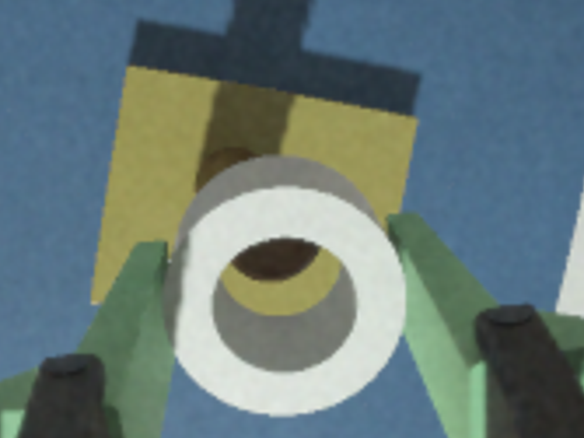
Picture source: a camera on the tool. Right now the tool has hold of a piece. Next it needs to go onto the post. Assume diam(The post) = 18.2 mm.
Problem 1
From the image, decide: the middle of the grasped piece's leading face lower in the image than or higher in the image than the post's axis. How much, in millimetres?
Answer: Lower, 3.4 mm
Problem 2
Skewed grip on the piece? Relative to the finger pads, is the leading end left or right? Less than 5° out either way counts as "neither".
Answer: neither
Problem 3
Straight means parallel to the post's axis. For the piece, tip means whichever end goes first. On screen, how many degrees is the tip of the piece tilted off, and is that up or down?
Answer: 5°, up
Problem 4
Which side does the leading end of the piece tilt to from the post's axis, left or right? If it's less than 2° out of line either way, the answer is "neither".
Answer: Right
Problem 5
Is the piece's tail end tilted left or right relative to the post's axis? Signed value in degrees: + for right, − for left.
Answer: -8
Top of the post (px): x=273, y=232
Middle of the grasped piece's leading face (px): x=279, y=258
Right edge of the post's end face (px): x=318, y=231
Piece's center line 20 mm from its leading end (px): x=284, y=302
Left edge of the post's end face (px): x=228, y=234
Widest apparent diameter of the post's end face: 91 px
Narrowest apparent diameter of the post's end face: 87 px
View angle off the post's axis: 15°
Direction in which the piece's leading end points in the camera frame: [-0.02, -0.25, 0.97]
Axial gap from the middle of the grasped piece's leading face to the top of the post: 4.2 mm
